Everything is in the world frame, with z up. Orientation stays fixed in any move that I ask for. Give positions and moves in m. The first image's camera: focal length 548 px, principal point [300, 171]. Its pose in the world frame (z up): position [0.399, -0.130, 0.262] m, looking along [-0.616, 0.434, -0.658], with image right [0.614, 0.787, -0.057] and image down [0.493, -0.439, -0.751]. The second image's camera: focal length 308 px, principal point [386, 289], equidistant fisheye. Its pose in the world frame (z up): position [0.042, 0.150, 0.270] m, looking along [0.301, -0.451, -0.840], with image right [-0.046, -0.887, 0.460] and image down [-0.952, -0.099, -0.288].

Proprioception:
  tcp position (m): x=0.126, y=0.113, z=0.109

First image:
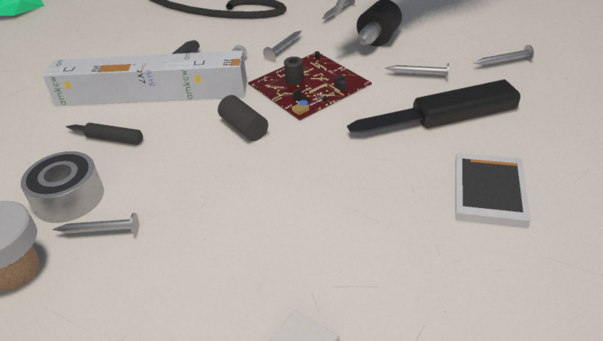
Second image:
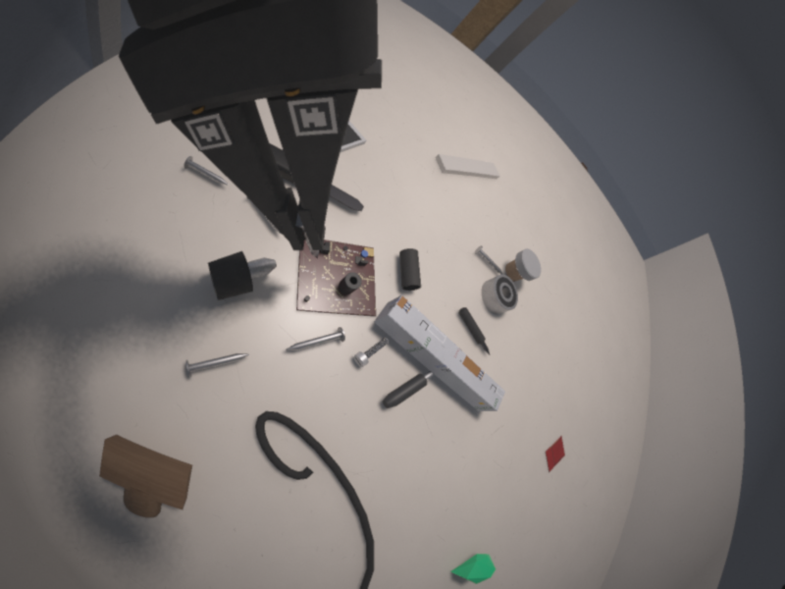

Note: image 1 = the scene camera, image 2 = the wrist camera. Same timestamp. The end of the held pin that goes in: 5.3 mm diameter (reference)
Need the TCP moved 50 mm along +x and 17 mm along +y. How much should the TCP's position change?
x=0.050, y=0.017, z=0.000
